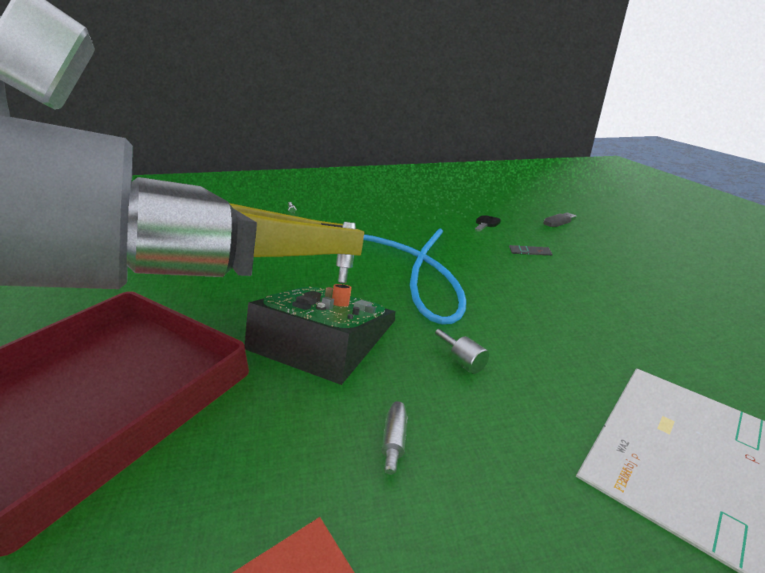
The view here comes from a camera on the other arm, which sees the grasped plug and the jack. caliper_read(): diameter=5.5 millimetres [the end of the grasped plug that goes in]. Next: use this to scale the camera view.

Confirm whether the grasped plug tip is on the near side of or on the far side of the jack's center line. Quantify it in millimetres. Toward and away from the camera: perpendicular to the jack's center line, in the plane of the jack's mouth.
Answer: Unclear from this view: probably between 5.0 mm to the near side and 7.0 mm to the far side. I'd look again from closer, or from another side.

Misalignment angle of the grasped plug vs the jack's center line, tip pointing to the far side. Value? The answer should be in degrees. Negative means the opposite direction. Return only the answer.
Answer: -3

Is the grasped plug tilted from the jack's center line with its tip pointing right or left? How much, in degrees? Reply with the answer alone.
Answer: right, 1 degree

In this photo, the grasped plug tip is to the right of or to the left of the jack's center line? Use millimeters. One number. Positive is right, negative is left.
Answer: -0.6
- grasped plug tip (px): (342, 282)
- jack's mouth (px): (342, 286)
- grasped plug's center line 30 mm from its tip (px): (347, 236)
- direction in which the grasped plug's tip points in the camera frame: [-0.14, 0.98, 0.16]
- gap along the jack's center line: 2.4 mm
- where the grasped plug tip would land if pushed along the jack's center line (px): (341, 286)
